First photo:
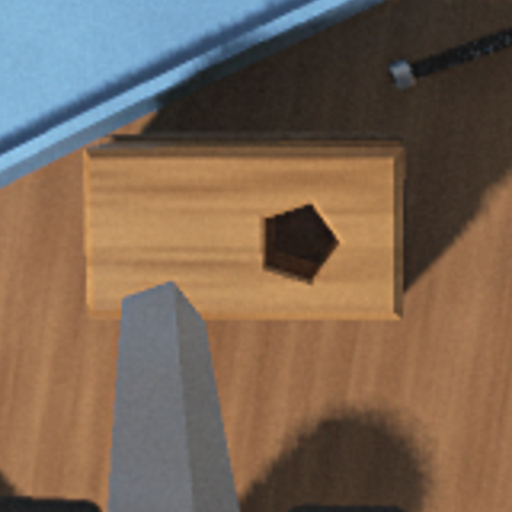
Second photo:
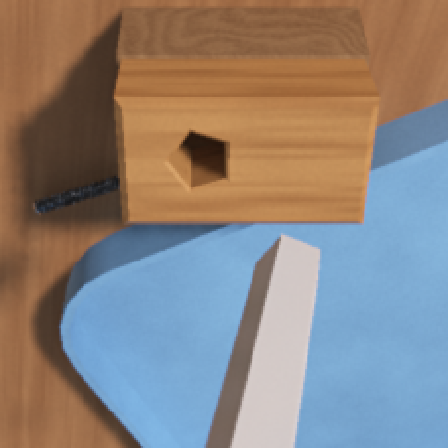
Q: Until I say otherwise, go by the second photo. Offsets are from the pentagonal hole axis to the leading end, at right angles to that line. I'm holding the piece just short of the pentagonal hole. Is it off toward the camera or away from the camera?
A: It's off toward the camera.
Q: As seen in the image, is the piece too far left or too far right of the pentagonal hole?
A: Too far right
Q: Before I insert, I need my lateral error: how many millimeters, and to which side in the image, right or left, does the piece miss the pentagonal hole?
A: 14.5 mm, right
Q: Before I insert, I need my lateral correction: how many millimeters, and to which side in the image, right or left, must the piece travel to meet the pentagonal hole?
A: 14.5 mm, left
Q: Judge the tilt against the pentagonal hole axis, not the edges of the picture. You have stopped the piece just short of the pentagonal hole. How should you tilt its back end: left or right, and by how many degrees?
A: Right, 10°
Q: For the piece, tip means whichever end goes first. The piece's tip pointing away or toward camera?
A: away
